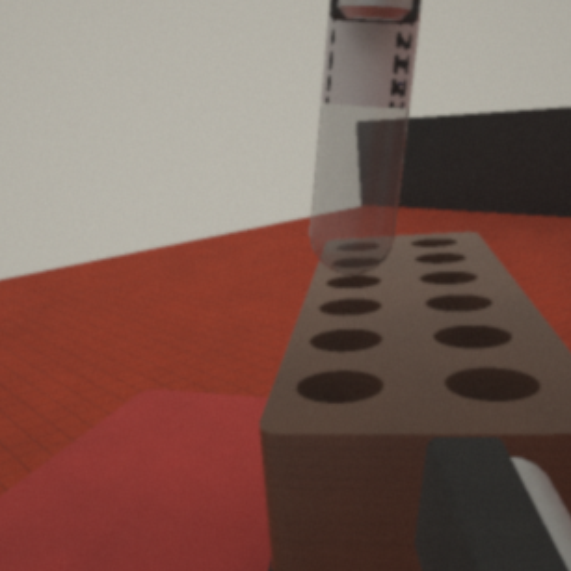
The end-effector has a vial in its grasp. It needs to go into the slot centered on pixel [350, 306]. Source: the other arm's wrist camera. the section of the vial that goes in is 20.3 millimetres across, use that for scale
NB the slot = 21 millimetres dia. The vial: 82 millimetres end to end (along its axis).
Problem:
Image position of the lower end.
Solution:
(347, 272)
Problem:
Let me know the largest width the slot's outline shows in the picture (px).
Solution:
63
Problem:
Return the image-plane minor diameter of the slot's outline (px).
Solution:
17
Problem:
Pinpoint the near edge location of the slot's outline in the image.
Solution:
(350, 315)
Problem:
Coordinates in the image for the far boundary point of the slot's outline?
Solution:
(349, 298)
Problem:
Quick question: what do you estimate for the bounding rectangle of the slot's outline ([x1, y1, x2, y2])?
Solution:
[318, 298, 381, 315]
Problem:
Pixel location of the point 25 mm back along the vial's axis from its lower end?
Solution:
(358, 171)
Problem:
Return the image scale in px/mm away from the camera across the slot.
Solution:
0.8
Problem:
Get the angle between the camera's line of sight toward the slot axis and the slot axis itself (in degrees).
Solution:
74
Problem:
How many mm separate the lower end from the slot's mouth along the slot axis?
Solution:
26 mm
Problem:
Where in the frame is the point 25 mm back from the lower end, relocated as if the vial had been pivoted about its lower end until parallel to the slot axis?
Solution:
(341, 170)
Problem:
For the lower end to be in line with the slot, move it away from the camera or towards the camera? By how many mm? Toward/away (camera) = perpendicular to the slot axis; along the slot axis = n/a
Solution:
Can't tell exactly from this view: somewhere between 54 mm away and 64 mm away. I'd look again from closer, or from another side.
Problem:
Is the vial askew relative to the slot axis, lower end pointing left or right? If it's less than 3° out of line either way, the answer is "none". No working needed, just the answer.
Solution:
left
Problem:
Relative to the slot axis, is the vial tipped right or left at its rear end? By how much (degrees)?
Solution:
9° right
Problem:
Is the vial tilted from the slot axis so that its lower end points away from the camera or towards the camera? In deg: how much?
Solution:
3° away
